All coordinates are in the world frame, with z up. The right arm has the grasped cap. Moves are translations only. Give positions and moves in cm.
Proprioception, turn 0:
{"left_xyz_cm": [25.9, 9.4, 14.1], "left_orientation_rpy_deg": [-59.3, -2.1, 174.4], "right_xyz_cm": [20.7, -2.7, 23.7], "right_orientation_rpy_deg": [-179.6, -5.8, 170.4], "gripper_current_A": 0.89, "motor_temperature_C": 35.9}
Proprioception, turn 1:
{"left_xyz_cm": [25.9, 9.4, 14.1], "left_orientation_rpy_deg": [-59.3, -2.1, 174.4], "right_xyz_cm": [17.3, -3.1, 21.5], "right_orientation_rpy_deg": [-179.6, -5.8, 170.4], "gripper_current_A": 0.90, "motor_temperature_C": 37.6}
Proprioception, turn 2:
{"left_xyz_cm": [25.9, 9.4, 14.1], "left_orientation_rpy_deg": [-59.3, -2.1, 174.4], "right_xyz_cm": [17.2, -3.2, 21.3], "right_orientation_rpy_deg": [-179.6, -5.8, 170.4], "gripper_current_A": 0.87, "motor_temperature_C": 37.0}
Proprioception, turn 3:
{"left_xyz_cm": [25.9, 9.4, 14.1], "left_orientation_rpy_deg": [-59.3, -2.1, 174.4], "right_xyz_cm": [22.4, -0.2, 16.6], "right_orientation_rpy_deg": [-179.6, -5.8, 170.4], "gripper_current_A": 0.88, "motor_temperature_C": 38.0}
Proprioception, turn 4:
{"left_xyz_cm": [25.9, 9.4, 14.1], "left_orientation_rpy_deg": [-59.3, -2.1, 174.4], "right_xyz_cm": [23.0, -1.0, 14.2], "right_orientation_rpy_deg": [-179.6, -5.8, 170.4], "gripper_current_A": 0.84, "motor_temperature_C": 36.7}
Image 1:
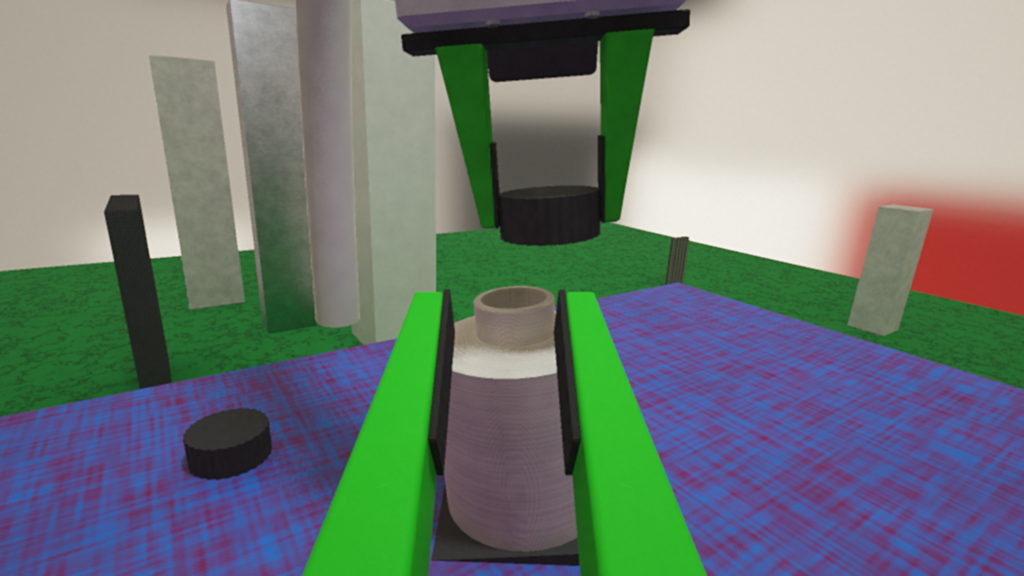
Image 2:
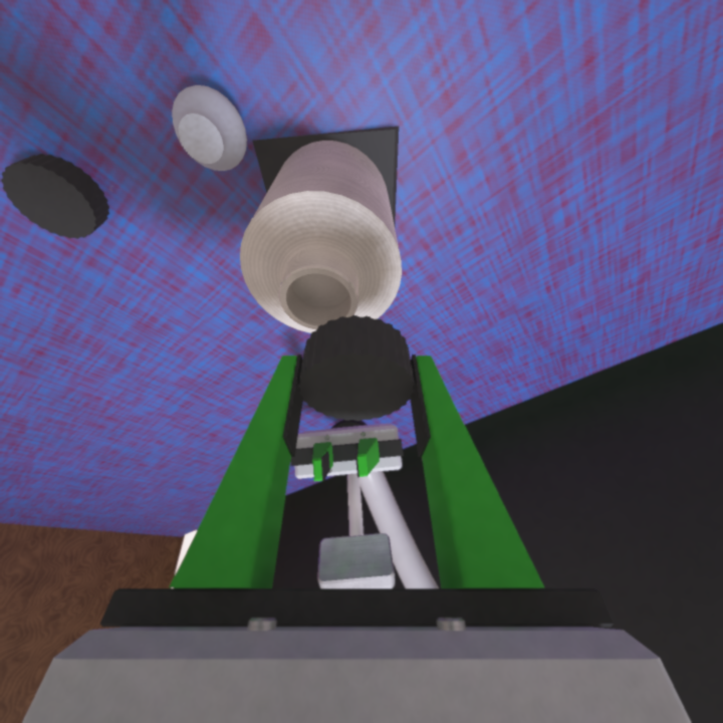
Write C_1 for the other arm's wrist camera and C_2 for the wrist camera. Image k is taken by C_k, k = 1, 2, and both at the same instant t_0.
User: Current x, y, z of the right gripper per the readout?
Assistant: [23.0, -1.0, 14.2]
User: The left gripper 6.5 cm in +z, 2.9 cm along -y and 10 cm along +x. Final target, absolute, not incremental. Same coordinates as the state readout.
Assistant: [35.9, 6.5, 20.6]
